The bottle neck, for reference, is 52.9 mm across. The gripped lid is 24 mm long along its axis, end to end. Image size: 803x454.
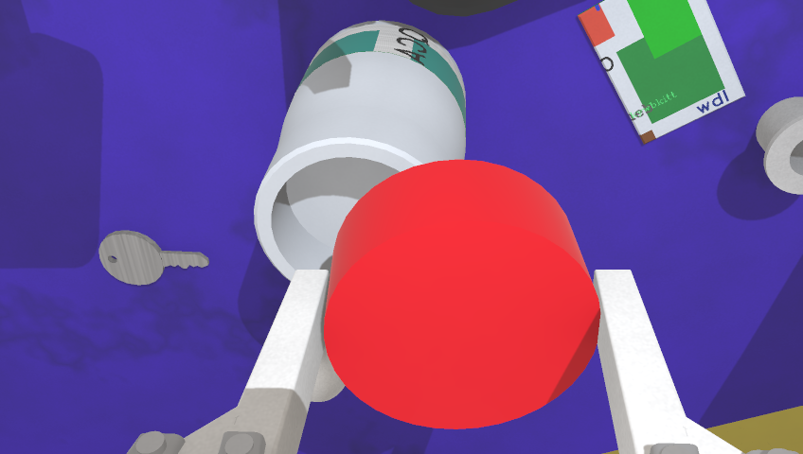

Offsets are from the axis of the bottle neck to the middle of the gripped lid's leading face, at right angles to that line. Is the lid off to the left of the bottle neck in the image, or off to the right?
It's off to the right.

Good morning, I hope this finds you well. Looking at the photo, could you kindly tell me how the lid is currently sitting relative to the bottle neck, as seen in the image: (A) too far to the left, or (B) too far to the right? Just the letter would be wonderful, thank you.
B

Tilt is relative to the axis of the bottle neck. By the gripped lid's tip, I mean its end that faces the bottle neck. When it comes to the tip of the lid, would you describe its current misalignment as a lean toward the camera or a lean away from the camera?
Away

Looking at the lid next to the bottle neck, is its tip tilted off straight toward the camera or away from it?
Its tip is tilted off away from the camera.

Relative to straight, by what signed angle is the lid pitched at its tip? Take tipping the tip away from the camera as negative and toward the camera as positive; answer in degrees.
-2°

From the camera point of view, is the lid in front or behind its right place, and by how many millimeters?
In front, 4.6 mm

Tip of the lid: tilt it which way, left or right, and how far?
5° to the right

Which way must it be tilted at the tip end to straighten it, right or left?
right

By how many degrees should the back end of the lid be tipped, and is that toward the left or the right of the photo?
5°, toward the left.
